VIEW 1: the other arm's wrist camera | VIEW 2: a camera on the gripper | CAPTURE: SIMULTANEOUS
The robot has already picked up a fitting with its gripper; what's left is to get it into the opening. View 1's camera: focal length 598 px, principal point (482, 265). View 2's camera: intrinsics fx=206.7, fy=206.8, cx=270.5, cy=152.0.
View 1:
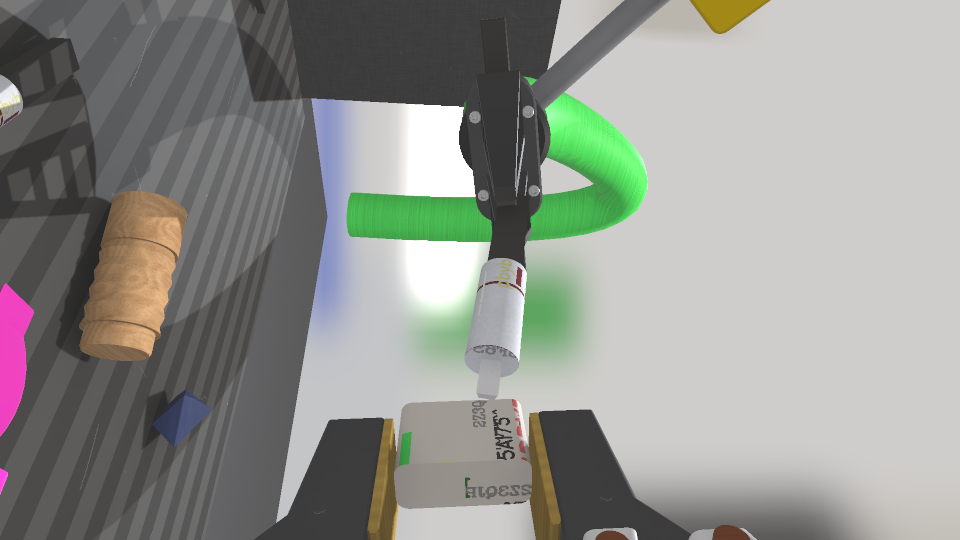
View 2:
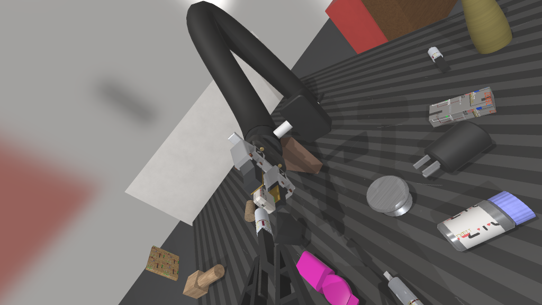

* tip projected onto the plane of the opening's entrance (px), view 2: (260, 204)
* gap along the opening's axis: 7 mm
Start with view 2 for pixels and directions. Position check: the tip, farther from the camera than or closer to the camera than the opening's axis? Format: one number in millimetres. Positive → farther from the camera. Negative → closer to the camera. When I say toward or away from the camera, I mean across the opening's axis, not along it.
-2
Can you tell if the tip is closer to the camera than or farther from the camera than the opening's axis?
closer
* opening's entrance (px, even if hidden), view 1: (469, 416)
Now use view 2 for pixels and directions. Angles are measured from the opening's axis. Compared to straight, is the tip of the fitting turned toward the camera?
No
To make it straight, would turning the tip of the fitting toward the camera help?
Yes
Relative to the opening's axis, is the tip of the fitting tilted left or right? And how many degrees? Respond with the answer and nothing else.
4° left
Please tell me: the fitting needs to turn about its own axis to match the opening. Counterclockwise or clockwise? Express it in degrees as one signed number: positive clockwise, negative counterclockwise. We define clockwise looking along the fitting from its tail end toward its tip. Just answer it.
+6
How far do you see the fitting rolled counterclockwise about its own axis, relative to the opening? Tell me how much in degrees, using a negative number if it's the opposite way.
+6
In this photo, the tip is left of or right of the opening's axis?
left
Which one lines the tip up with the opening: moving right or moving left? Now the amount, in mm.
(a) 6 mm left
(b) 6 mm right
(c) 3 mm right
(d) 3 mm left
c
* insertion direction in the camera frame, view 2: [-0.06, -0.44, 0.89]
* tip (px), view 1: (486, 396)
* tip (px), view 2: (260, 208)
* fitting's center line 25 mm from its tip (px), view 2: (262, 222)
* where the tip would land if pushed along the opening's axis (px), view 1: (488, 417)
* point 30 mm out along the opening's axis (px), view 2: (264, 230)
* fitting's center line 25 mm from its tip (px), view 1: (497, 316)
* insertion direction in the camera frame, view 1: [0.05, 0.40, -0.92]
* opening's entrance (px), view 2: (263, 205)
